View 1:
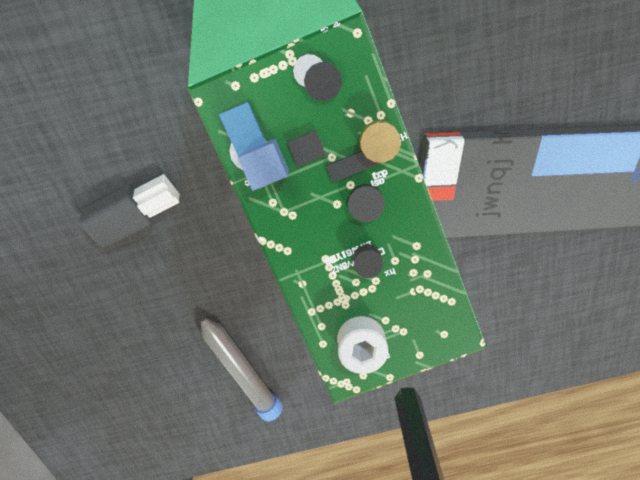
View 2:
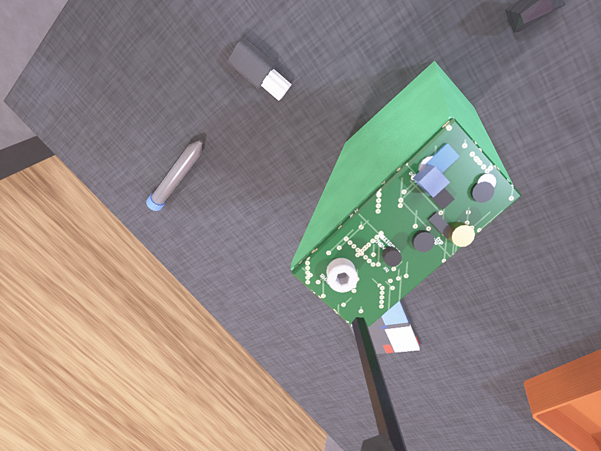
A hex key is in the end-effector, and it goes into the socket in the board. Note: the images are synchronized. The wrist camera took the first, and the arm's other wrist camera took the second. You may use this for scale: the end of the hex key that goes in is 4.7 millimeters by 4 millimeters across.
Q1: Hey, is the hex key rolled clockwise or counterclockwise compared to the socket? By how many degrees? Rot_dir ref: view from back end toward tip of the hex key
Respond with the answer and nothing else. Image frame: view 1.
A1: clockwise, 19.9 degrees
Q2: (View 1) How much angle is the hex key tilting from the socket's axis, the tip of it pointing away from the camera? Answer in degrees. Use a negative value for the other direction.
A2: 0.0
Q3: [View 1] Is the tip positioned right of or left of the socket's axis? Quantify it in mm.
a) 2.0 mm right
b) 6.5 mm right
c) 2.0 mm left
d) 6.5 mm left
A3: b
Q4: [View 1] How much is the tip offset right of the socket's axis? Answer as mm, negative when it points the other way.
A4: 6.5
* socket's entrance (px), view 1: (363, 352)
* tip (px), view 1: (407, 396)
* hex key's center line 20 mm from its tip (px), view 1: (425, 468)
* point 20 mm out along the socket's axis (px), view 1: (371, 405)
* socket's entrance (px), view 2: (342, 279)
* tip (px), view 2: (359, 322)
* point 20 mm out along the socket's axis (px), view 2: (350, 308)
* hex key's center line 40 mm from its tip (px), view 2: (390, 432)
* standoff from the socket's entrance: 18.0 mm
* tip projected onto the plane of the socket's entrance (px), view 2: (351, 294)
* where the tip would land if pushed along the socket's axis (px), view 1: (395, 350)
